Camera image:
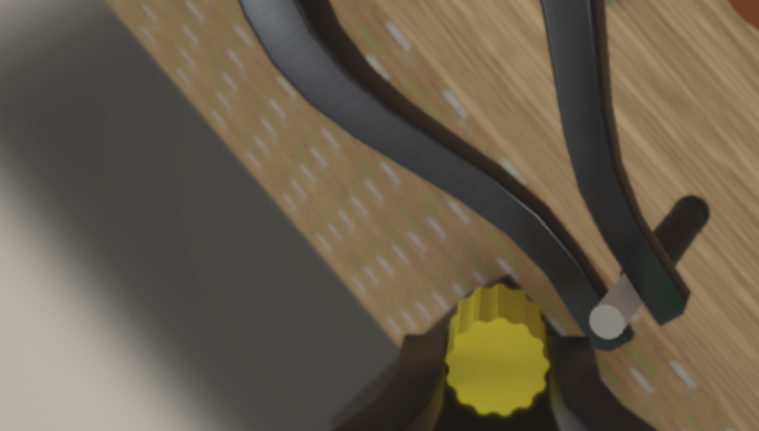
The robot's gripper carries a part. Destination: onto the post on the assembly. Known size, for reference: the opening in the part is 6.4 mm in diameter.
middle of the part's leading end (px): [497, 329]
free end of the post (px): [606, 321]
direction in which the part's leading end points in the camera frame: [0.00, -0.19, 0.98]
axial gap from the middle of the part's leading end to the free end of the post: 5.0 mm
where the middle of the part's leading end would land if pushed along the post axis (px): [507, 319]
